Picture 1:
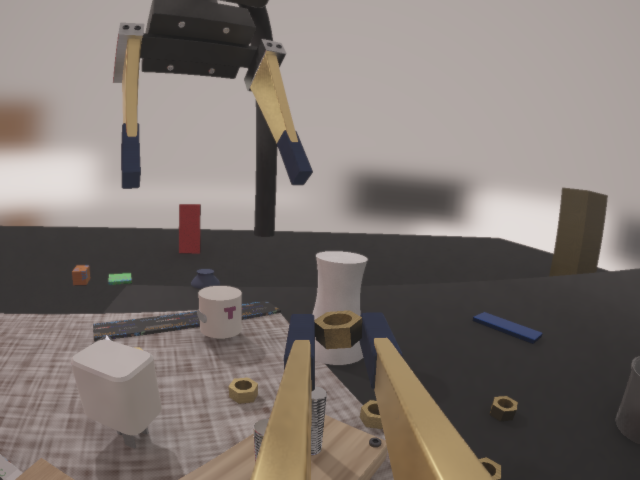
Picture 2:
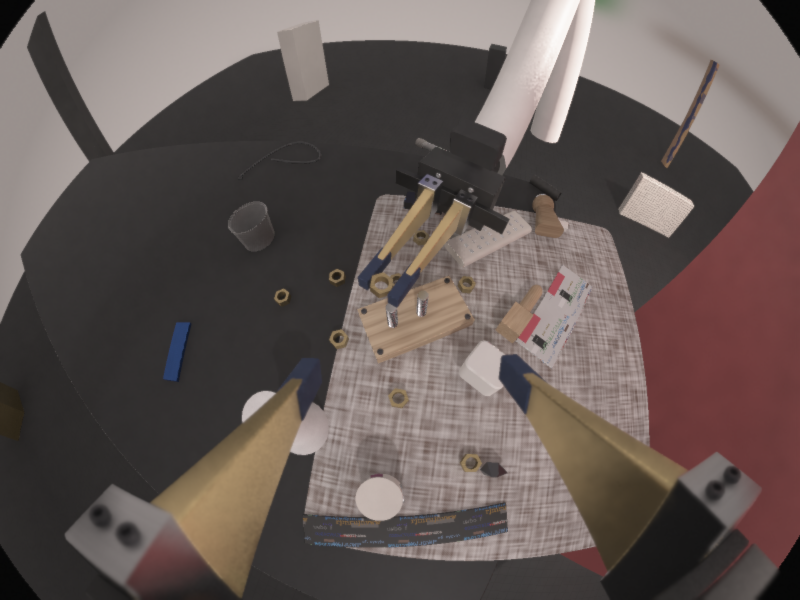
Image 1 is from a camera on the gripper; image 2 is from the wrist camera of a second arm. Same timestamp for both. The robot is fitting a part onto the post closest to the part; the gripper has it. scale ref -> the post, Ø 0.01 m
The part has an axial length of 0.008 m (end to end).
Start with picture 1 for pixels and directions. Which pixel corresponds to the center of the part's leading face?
[339, 339]

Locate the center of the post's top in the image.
[315, 392]

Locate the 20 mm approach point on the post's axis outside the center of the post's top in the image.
[318, 351]

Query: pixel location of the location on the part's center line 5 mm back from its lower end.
[338, 327]

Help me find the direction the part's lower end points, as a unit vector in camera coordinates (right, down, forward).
[0.10, 0.98, 0.18]

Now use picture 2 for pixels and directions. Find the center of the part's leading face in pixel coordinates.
[381, 287]

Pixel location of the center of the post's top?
[391, 307]

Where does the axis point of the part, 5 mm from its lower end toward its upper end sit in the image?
[381, 284]

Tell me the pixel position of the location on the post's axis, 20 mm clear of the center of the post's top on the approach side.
[390, 295]

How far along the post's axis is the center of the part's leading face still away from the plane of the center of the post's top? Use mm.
25.5 mm

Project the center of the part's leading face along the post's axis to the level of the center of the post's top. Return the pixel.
[383, 303]

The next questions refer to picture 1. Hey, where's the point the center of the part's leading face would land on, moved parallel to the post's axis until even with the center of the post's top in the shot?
[333, 392]

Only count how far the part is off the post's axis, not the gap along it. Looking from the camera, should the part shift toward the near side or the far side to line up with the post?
Near side

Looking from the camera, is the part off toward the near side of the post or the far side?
Far side

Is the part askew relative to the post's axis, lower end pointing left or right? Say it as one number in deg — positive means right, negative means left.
+9.7

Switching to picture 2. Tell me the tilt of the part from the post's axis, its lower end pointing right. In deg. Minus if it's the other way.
-7.5

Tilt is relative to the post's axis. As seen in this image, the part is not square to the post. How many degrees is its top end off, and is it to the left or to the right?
7.5 degrees, to the right

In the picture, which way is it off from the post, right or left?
left

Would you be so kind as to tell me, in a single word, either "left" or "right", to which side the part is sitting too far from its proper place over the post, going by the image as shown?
left
